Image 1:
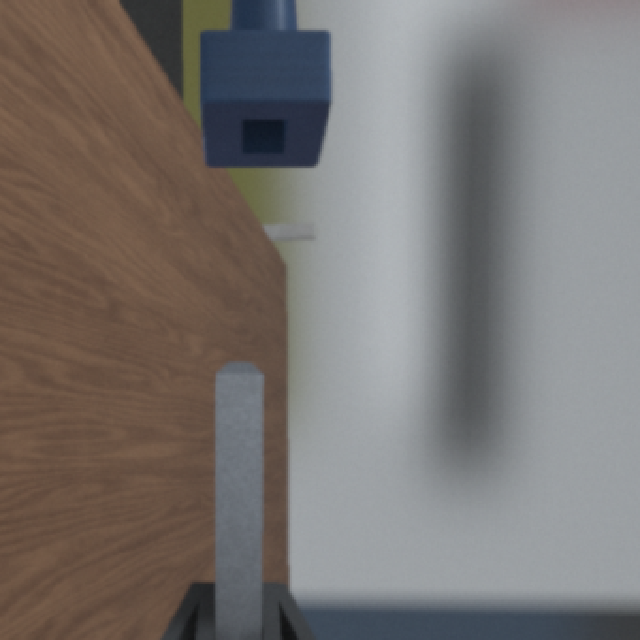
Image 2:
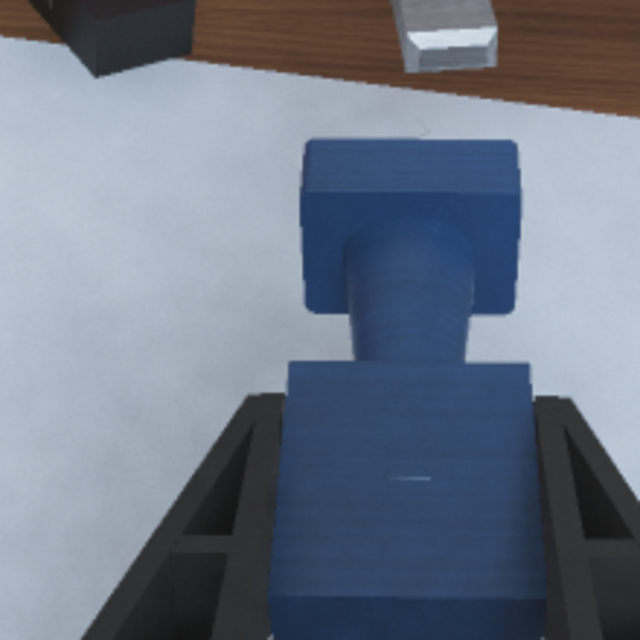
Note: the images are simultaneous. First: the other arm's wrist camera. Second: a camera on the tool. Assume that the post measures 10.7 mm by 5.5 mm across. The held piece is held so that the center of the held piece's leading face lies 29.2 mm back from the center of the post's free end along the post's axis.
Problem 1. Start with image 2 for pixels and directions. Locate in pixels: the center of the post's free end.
(453, 56)
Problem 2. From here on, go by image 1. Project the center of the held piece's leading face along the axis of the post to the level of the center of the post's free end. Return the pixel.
(262, 367)
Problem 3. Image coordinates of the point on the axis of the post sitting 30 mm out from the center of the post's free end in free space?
(240, 110)
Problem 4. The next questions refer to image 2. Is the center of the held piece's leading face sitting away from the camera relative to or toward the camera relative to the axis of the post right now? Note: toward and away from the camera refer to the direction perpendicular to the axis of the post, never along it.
toward
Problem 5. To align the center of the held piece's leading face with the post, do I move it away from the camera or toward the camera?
away
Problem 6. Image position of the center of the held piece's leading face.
(410, 199)
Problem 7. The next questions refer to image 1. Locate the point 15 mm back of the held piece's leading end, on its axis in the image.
(263, 22)
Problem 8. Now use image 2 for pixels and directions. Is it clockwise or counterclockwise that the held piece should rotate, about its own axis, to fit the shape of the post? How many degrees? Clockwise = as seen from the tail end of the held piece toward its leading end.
0°
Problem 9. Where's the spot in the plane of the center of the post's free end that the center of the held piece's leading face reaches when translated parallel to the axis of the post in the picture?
(379, 40)
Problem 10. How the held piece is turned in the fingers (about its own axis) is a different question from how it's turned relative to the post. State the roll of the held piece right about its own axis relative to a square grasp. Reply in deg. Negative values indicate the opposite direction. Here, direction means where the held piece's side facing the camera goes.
0
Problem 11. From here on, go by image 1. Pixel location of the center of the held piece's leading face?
(263, 137)
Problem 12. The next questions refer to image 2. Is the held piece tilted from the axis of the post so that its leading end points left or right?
right
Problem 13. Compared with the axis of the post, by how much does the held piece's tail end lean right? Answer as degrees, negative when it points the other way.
-7
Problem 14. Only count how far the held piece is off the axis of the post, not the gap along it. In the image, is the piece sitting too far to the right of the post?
No
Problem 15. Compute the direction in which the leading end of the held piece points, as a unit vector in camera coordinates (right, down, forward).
[0.02, -0.67, 0.75]
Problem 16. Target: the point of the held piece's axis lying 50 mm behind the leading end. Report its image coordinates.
(407, 617)
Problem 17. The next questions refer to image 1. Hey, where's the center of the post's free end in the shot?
(239, 364)
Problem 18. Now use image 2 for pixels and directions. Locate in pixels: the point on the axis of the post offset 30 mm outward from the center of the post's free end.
(495, 220)
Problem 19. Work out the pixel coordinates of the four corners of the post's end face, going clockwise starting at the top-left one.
(419, 49), (487, 44), (486, 64), (419, 68)
